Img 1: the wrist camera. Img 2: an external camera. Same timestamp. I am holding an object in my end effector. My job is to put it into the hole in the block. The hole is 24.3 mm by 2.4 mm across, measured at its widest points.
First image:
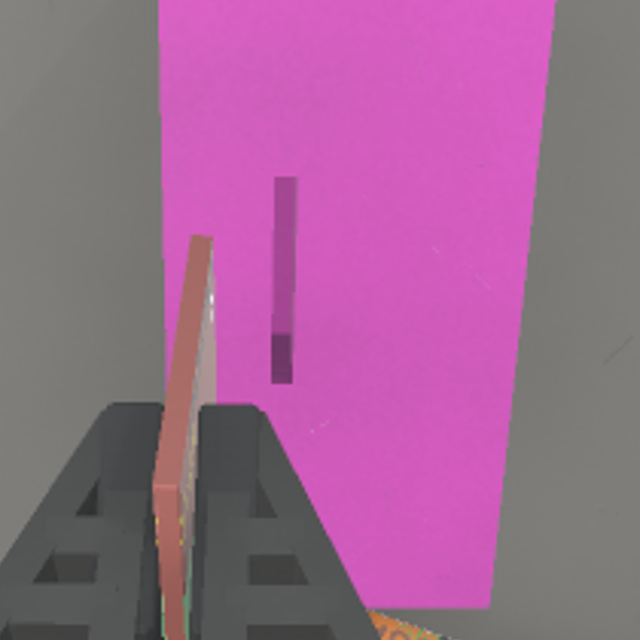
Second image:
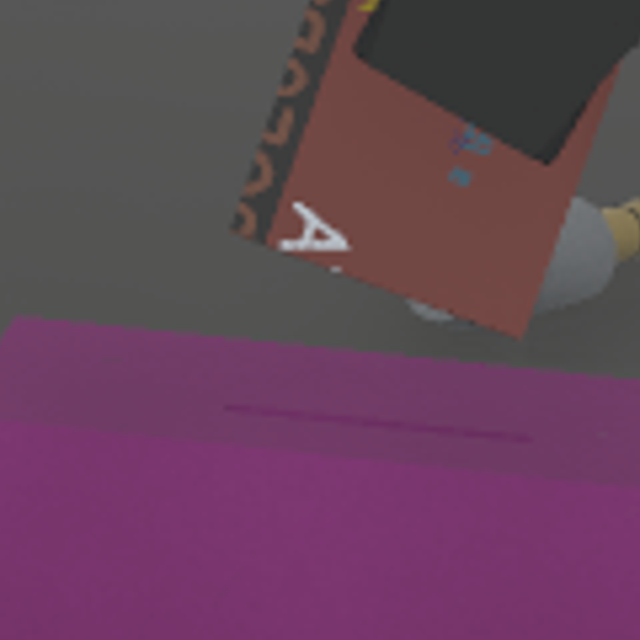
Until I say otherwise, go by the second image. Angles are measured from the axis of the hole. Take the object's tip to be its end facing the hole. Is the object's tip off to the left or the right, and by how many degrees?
The left, 15°

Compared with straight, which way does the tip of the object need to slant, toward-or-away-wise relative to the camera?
Toward the camera

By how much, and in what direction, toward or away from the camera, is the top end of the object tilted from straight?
4° toward the camera

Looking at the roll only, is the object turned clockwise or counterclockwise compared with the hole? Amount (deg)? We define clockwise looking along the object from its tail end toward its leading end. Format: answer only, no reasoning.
0°

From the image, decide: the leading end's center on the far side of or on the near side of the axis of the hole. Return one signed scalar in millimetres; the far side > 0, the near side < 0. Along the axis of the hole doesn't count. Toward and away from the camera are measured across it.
-8.0

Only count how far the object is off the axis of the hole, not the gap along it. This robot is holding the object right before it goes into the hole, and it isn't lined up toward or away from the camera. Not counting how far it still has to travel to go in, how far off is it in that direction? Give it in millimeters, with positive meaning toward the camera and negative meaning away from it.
+8.0 mm

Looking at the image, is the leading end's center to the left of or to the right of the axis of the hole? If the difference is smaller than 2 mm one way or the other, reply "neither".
neither
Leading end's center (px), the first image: [205, 331]
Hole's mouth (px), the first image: [283, 284]
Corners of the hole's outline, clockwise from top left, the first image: [274, 176], [297, 177], [292, 383], [270, 383]
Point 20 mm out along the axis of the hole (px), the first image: [286, 368]
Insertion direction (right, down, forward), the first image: [-0.03, -0.45, 0.89]
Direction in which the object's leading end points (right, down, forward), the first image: [0.03, -0.67, 0.74]
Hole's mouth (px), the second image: [377, 423]
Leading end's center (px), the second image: [375, 283]
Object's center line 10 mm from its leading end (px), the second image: [416, 167]
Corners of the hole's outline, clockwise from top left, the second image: [226, 404], [532, 436], [531, 443], [223, 410]
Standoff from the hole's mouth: 12.9 mm
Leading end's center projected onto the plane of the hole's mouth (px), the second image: [365, 445]
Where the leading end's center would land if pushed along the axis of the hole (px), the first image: [209, 279]
